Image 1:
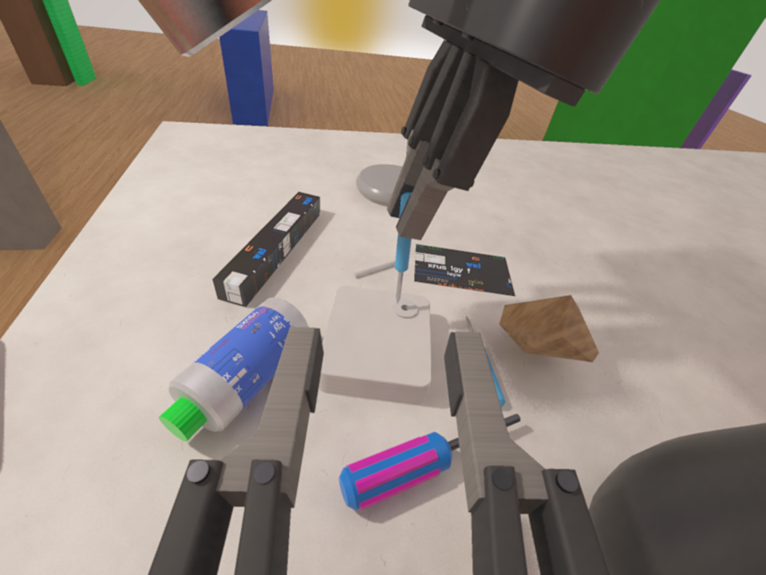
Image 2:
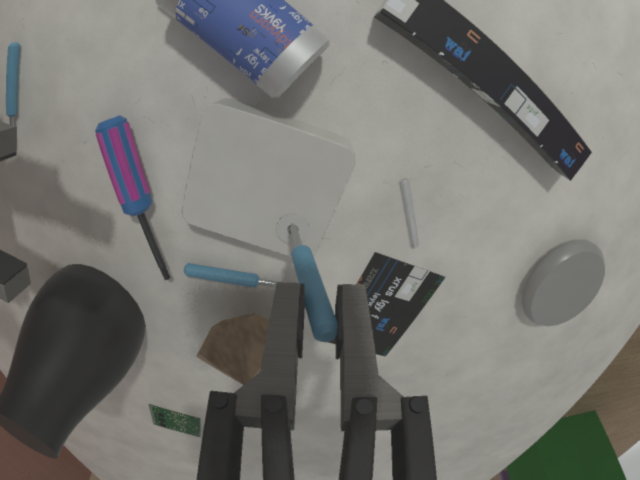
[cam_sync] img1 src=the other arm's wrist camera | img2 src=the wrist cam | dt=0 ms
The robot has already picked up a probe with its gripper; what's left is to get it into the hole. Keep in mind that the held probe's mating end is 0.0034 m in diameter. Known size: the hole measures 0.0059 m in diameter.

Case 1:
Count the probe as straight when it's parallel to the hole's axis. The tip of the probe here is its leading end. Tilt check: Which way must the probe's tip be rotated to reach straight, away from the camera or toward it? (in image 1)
The tip must be rotated 12° away from the camera.
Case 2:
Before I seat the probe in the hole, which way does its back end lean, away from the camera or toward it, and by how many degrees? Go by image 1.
Away from the camera, by 12 degrees.
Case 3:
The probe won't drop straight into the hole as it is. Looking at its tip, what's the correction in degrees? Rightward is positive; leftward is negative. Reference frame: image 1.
-4°
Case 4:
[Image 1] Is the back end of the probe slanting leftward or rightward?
It slants leftward.
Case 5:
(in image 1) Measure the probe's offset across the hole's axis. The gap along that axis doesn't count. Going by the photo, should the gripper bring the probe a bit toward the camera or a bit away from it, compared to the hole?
A bit away from the camera, 2.6 mm.
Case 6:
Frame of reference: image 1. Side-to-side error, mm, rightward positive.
-5.7 mm
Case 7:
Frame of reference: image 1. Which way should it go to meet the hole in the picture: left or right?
Right
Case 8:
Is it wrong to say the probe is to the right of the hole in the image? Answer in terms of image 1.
Yes
